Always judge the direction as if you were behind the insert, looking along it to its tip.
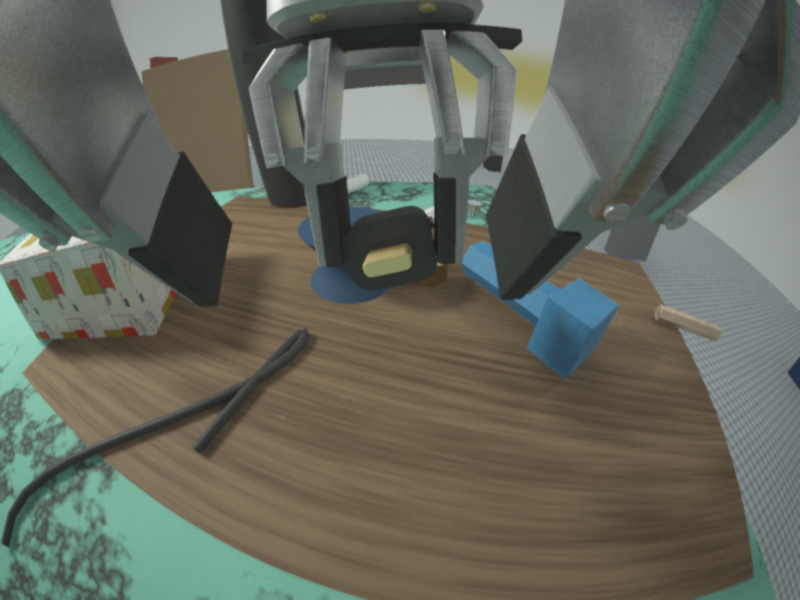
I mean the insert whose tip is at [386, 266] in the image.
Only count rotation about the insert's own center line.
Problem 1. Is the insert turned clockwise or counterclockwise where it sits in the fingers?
Clockwise
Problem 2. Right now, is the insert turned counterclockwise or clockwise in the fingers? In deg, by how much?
Clockwise, 12°
